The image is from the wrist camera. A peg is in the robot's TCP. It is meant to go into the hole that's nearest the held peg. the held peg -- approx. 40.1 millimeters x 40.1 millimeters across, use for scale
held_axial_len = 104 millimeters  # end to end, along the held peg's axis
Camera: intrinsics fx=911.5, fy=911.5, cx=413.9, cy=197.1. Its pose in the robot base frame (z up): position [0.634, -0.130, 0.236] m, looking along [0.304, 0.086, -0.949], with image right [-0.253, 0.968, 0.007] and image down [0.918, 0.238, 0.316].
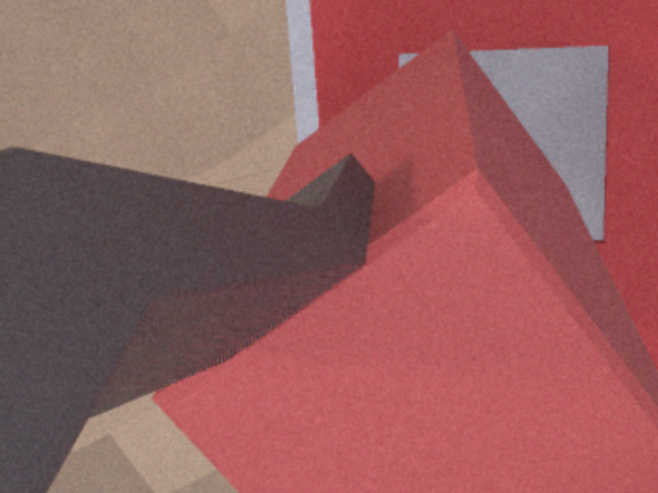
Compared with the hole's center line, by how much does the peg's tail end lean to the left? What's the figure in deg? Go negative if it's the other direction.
1
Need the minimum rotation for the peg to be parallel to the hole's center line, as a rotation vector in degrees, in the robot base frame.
[-2, 0, 0]
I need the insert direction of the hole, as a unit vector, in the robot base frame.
[0.00, 0.00, -1.00]
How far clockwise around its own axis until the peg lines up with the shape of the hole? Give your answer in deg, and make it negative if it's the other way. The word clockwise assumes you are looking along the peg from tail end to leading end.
35
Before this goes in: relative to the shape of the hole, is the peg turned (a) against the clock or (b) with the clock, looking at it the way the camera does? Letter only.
a
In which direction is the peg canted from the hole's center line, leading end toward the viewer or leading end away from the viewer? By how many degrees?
1° away
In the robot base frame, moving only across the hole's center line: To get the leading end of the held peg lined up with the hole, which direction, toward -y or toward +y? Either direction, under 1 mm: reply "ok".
+y
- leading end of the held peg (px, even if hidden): (431,163)
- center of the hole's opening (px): (505,152)
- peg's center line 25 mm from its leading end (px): (431,200)
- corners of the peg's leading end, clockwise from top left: (304,145), (450,36), (557,181), (413,280)
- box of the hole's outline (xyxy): [398, 45, 610, 251]
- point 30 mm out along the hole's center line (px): (521,196)
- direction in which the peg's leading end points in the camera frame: [0.02, -0.30, 0.95]
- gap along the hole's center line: 6 mm
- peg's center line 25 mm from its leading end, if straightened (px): (434,202)
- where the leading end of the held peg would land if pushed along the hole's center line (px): (430,155)
